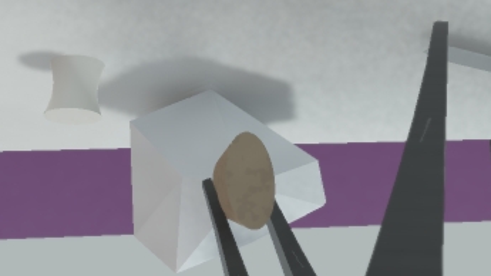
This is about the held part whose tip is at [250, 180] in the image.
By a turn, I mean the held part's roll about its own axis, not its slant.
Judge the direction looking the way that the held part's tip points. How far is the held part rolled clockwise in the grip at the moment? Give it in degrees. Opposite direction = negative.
-14
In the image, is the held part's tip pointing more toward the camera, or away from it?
Toward
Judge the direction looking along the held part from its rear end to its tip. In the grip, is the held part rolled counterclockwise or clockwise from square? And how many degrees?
14° counterclockwise
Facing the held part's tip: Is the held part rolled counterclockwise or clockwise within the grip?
Clockwise
